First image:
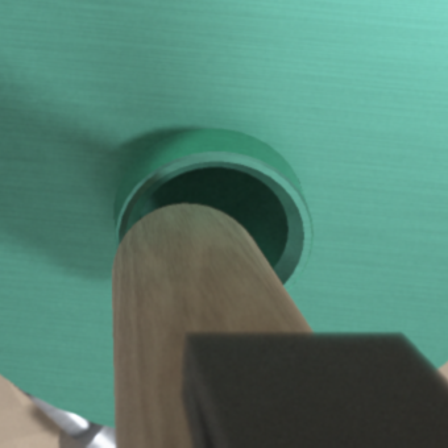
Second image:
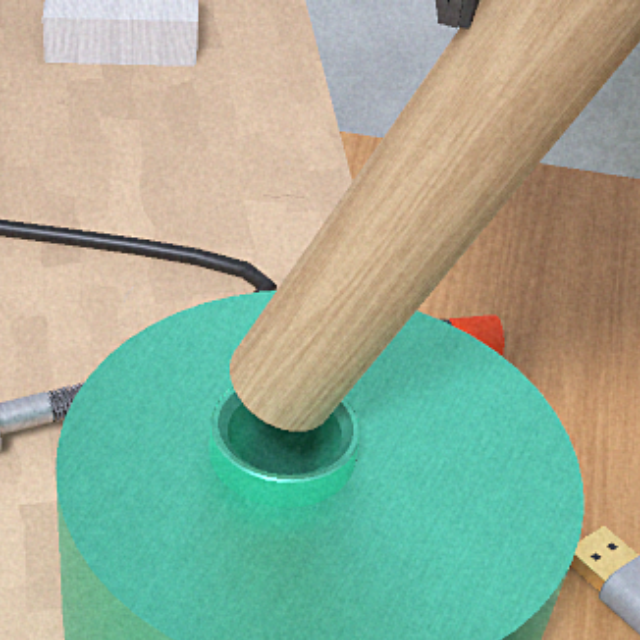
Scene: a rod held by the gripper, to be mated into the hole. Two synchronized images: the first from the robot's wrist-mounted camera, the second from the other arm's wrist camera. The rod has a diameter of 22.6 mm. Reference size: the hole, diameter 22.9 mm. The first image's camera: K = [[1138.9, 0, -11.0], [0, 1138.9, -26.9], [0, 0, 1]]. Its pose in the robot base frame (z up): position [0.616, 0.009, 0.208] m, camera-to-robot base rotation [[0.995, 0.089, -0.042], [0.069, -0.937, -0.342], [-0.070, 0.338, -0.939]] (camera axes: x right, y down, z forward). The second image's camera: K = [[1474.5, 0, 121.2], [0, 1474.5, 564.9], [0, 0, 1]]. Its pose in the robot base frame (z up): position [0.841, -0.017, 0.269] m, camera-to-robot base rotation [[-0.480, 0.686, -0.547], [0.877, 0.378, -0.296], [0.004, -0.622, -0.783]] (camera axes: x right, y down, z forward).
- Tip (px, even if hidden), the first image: [187, 277]
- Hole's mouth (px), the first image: [214, 239]
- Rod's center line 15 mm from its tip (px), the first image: [195, 302]
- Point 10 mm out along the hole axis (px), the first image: [222, 278]
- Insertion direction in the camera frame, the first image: [0.07, -0.34, 0.94]
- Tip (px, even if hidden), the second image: [277, 389]
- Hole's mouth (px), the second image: [285, 425]
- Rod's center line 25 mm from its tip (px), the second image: [336, 311]
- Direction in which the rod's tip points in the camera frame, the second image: [-0.36, 0.48, 0.80]
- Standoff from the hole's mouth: 4.5 mm
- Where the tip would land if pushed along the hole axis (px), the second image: [275, 405]
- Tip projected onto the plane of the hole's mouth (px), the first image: [184, 259]
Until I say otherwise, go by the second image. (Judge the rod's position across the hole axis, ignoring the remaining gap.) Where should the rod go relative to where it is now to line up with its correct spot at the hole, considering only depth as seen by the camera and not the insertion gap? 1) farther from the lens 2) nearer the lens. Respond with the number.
2
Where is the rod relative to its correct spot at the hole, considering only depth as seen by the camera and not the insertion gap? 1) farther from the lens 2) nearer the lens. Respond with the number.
1
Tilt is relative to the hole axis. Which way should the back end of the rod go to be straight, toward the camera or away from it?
Away from the camera, by 4°.
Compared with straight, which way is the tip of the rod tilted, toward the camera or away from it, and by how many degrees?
Away from the camera, 4°
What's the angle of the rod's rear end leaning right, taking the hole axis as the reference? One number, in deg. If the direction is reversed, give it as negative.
21
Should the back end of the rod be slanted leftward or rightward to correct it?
It should be slanted leftward.
